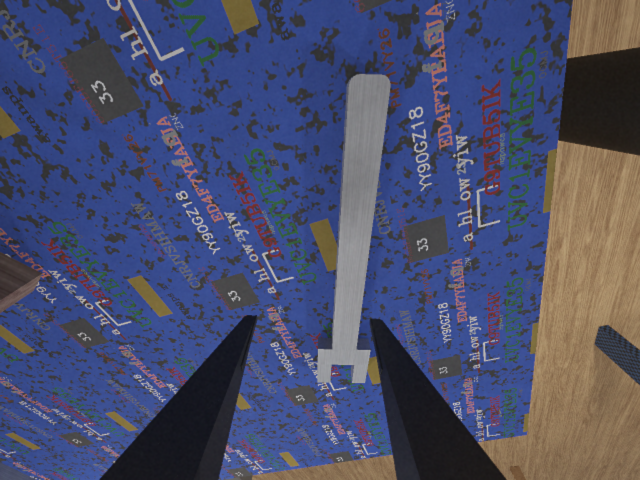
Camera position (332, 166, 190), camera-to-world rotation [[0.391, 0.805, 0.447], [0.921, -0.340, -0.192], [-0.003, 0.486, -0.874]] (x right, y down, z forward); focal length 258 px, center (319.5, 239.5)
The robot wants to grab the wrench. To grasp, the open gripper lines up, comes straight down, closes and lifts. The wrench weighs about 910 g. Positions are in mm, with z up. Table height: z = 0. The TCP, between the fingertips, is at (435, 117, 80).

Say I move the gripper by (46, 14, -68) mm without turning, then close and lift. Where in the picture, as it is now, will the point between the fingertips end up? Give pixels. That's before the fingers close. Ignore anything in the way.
(351, 291)

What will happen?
It's held firmly, and lifts cleanly.

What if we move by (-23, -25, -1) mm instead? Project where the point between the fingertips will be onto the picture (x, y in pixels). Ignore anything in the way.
(257, 303)

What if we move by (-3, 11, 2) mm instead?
(328, 312)

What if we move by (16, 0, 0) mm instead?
(324, 336)

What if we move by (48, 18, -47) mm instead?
(358, 308)

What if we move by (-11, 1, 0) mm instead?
(307, 305)

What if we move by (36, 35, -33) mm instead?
(378, 304)

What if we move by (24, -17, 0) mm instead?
(304, 351)

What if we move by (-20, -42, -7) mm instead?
(238, 307)
